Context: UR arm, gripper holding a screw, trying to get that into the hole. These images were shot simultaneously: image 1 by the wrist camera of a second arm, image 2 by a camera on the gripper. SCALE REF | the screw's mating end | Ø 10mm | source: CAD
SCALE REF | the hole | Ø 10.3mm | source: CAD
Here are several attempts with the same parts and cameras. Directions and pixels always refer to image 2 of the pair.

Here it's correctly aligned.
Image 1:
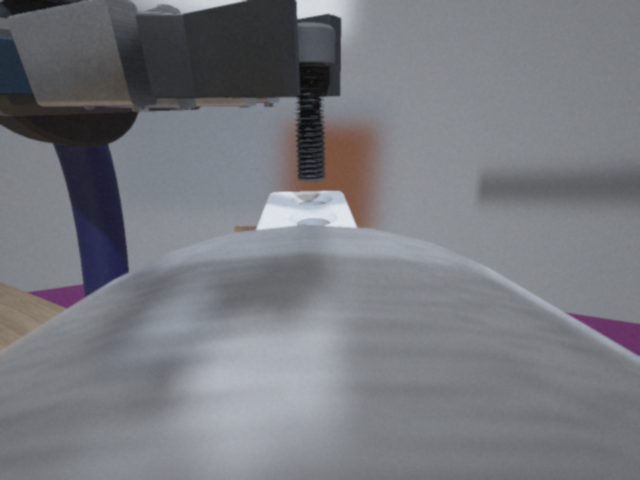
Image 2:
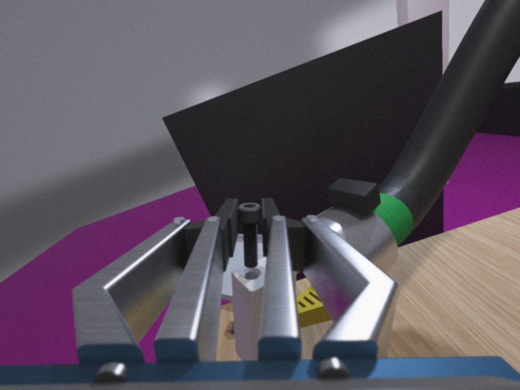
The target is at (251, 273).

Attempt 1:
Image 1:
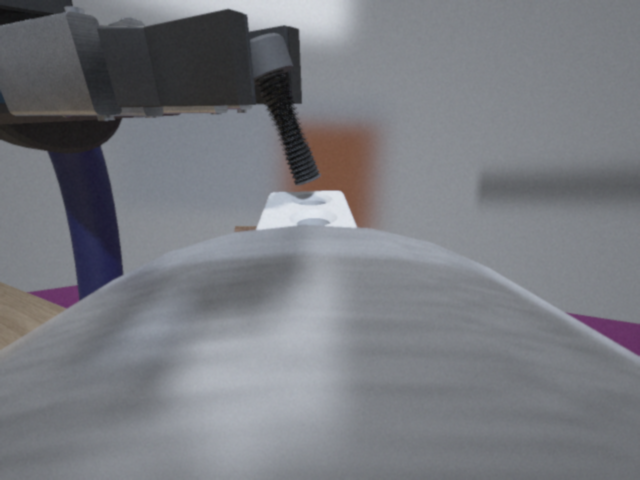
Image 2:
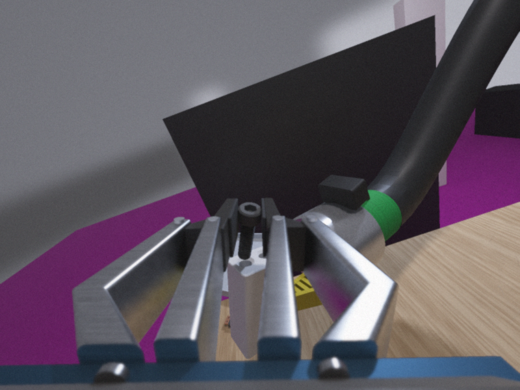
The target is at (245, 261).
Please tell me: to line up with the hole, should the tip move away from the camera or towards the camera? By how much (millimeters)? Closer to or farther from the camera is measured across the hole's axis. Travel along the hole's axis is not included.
1.7 mm away
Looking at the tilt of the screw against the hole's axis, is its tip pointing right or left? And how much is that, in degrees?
7° left
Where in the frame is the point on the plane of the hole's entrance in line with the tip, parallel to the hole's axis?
(244, 262)
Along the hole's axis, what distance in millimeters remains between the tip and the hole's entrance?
6.3 mm

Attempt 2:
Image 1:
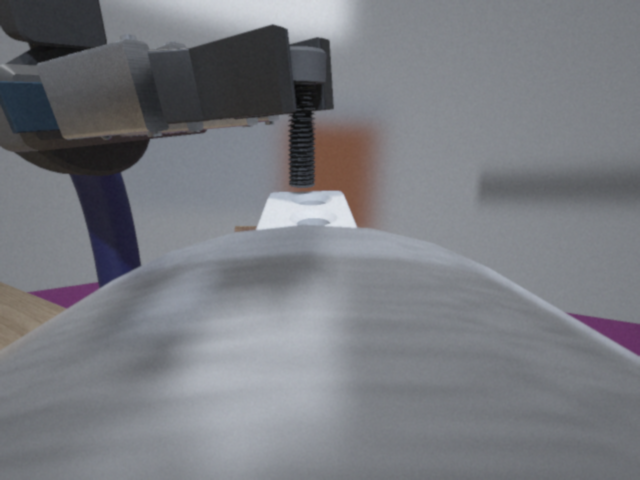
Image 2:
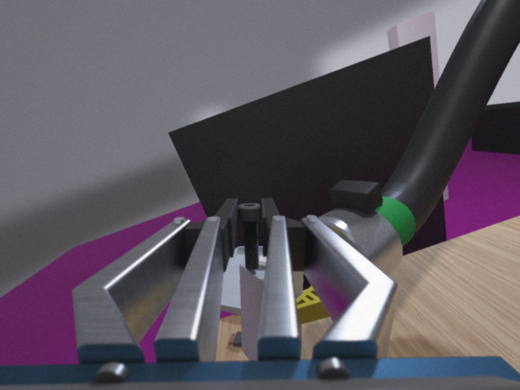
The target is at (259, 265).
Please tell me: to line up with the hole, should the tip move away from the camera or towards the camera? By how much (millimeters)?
7.5 mm away
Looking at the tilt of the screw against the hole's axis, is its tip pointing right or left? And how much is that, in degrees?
1° right
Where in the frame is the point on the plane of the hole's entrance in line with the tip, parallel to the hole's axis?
(252, 271)
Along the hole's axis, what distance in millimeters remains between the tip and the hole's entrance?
3.0 mm

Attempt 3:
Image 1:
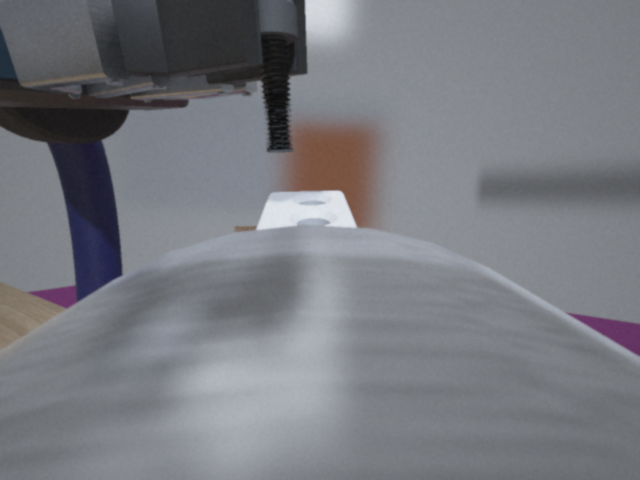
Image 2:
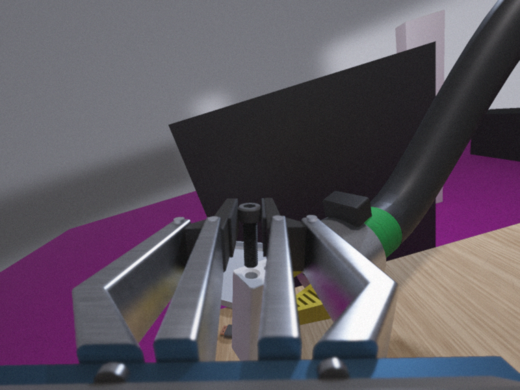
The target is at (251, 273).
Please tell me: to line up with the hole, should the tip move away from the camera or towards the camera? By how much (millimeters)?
13.3 mm away
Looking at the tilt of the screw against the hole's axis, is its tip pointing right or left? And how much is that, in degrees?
3° right
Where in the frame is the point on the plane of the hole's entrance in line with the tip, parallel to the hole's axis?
(250, 283)
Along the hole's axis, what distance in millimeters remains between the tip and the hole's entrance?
15.3 mm

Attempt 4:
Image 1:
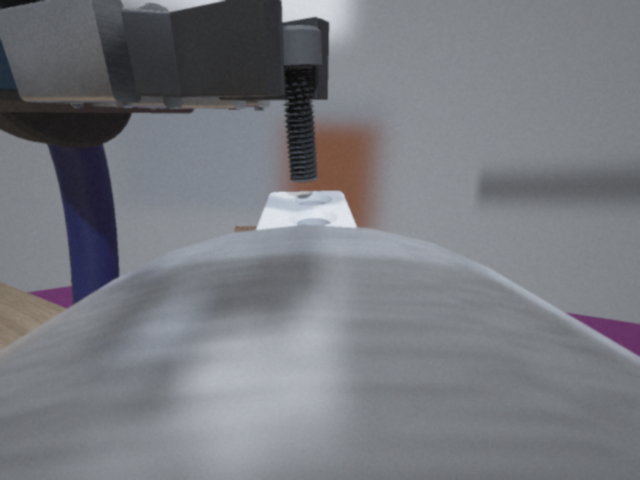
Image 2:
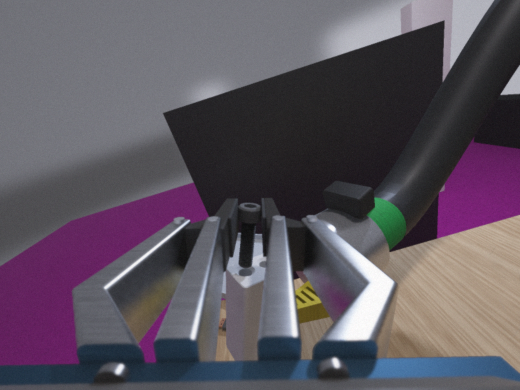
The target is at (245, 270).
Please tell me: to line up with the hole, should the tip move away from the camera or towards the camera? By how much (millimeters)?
3.0 mm away
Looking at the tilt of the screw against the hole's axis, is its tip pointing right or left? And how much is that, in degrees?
4° left
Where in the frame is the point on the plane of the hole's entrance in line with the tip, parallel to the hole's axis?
(245, 272)
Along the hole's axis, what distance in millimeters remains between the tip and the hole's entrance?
6.9 mm
